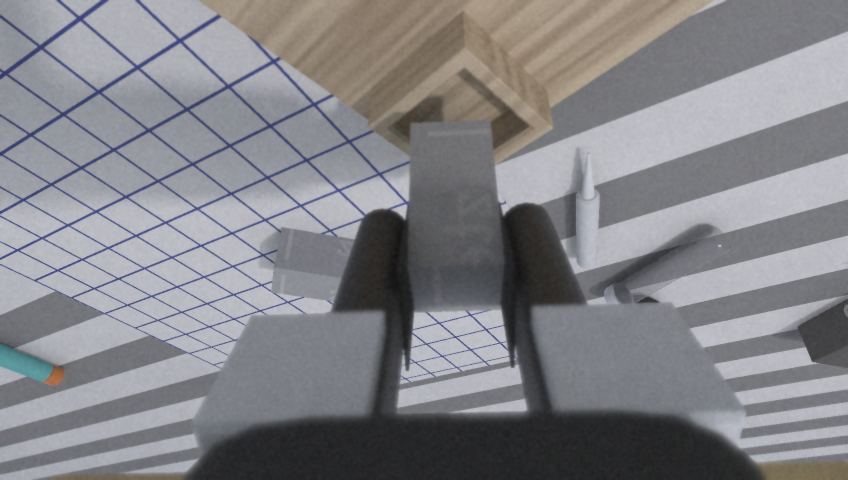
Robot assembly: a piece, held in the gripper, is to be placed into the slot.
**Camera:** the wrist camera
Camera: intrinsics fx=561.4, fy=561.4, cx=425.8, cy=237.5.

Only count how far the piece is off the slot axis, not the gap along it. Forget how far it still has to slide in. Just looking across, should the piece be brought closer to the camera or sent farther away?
farther away
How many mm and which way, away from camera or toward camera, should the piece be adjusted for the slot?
1.1 mm away from the camera.
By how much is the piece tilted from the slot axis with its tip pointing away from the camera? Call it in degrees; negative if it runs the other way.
-1
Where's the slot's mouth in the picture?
(460, 128)
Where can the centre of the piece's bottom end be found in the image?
(451, 149)
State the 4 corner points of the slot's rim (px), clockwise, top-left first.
(390, 128), (463, 70), (530, 128), (457, 175)
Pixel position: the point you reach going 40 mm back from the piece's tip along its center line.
(456, 269)
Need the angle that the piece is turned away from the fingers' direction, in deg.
29°
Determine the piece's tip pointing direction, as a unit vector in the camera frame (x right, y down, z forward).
[0.00, -0.81, 0.58]
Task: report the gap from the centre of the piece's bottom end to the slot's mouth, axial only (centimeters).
0.95 cm
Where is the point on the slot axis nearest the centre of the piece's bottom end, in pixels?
(461, 151)
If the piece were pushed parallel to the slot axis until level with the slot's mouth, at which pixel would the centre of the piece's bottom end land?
(451, 126)
